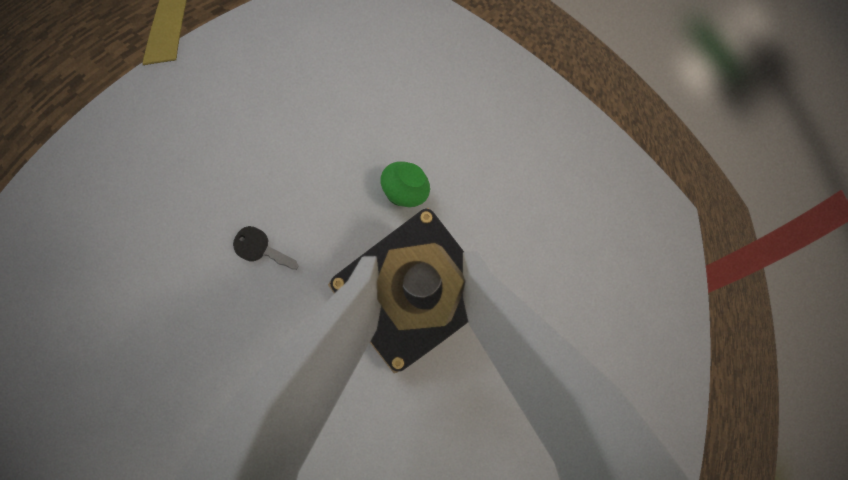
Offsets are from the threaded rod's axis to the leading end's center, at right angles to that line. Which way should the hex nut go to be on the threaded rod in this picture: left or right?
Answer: left
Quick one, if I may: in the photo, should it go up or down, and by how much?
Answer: Up, 4.5 mm
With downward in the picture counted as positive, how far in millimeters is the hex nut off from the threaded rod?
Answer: +4.5 mm
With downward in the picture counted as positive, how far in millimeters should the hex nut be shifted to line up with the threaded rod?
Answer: -4.5 mm
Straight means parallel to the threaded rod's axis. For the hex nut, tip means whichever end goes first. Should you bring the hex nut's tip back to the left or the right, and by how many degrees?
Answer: The left, 12°
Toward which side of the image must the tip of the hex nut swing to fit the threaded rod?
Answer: Left
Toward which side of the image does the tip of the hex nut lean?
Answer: Right
